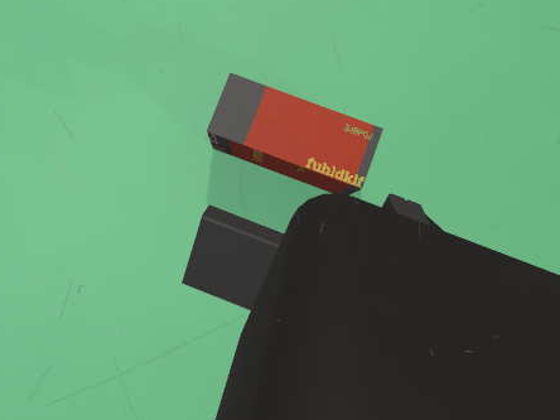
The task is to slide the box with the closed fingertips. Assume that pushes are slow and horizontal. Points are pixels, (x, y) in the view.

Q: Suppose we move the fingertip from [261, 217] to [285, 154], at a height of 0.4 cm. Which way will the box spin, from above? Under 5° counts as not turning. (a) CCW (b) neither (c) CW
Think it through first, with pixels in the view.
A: In the view, it goes mostly up.
The center of mass is at [291, 139]. Projected to the push's height, it's at [288, 145].
The push's line passes through the center of mass.
Pushing up, through the center of mass, slides it with almost no turn.
Answer: b
